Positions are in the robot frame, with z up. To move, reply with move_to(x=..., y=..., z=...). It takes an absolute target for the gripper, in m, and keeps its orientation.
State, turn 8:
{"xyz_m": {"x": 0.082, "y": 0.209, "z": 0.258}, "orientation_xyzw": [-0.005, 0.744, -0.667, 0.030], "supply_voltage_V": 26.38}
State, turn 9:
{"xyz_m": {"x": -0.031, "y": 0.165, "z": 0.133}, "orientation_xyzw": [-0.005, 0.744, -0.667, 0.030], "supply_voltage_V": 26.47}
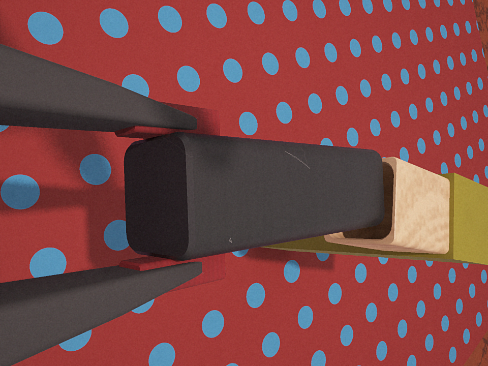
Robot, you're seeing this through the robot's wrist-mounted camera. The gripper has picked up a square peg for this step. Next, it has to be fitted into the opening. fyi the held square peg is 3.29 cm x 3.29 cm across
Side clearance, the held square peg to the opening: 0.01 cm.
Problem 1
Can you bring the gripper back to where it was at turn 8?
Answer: move_to(x=0.082, y=0.209, z=0.258)
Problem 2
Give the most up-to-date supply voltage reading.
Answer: 26.47 V
